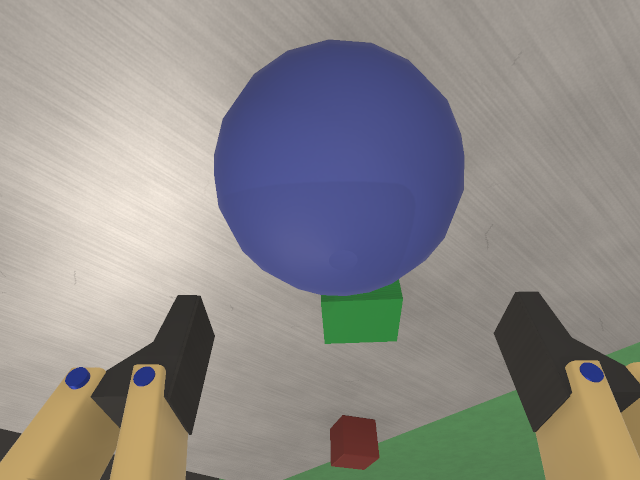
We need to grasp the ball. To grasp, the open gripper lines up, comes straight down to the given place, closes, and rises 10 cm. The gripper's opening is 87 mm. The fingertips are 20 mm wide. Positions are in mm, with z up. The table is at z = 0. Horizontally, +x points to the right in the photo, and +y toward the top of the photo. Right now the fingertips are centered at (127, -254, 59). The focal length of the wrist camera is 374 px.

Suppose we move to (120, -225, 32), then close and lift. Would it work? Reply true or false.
true

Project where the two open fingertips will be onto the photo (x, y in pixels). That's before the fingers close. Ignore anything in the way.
(185, 184) and (478, 180)

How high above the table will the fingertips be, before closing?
32 mm
